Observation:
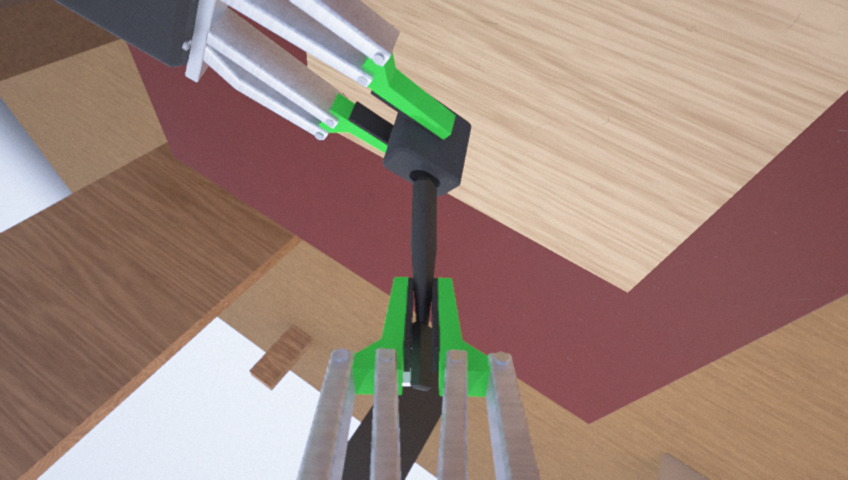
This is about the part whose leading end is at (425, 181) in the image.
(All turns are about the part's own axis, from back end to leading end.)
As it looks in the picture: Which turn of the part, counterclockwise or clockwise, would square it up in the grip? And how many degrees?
26° clockwise
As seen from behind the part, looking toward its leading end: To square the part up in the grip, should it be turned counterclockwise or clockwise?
clockwise
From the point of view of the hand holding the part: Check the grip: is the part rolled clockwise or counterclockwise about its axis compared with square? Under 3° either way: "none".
counterclockwise
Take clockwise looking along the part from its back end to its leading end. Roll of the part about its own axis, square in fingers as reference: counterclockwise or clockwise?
counterclockwise
